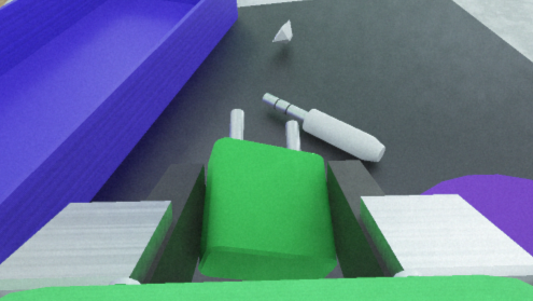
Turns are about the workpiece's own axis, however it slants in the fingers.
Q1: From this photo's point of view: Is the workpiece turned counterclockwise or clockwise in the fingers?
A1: Clockwise
